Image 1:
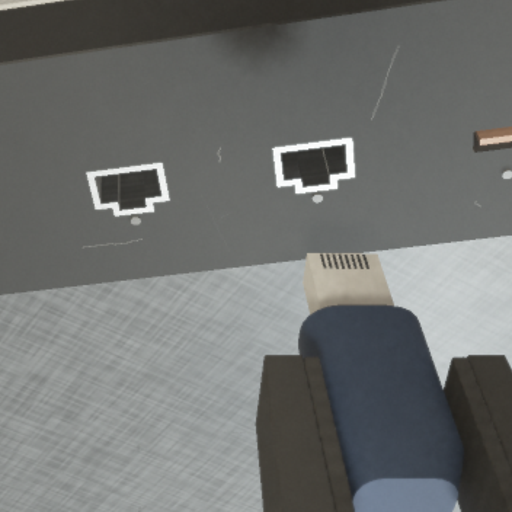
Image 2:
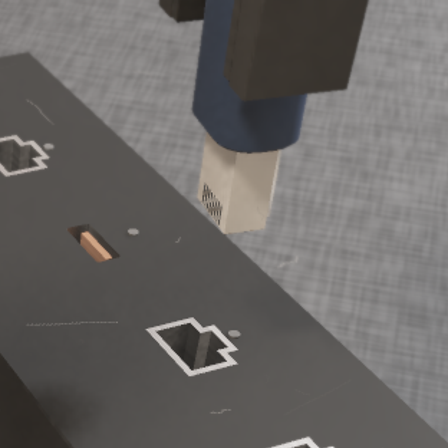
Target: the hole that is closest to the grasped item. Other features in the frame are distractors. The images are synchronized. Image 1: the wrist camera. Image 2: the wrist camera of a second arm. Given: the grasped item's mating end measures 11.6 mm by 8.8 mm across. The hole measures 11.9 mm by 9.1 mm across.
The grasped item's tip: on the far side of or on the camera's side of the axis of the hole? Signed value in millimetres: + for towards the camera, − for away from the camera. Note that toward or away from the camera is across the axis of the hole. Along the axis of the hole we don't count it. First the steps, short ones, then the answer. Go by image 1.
Image 1: tip at (339, 267), hole at (314, 162)
Image 2: tip at (230, 214), hole at (191, 346)
Let g be the gap along the axis, d the offset away from image 1's camera, and s the offset to the right in image 1
s ≈ 0.2 mm
In image 1 it looks 17.8 mm out along the axis: 0.64 g + 0.77 d = 17.8
In image 2 it looks 2.1 mm across the axis (right is positive): 0.73 d - 0.69 s = 2.1
Solving: g = 24.1 mm, d = 3.1 mm
=> -3.1

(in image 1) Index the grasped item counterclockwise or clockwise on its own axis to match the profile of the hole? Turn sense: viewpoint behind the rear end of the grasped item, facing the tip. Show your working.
Across its tip, its midline runs from (304, 267) to (374, 267)
Matched to the hole, that would run from (304, 272) to (374, 262)
So it's rolled about 11° clockwise
=> Counterclockwise

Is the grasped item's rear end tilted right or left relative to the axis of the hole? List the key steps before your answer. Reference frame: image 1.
Tip at (339, 267)
30 mm back along its center line: (379, 411)
If it were straight, that would be at (373, 415)
The difference has a component of 6.5 px right
At about 7.13 px/mm, that's 6.5 / 7.13 = 0.9 mm
Its rear end leans asin(0.9 / 30) = 2° that way, so its tip points left
=> Right

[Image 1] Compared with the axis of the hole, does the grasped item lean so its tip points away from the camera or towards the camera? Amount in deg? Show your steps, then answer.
If it were straight, the grasped item would be seen about 45° from end-on
It's seen about 44° from end-on
Its rear end leans 45 - 44 = 1° towards the camera, so its tip points away from the camera
=> 1 degree away
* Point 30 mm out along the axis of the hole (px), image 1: (341, 279)
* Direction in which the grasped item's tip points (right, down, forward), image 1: [0.01, -0.54, 0.84]
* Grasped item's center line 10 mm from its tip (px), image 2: (239, 155)
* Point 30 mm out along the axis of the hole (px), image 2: (221, 187)
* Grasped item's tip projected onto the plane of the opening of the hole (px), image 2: (204, 341)
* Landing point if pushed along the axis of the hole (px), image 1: (317, 174)
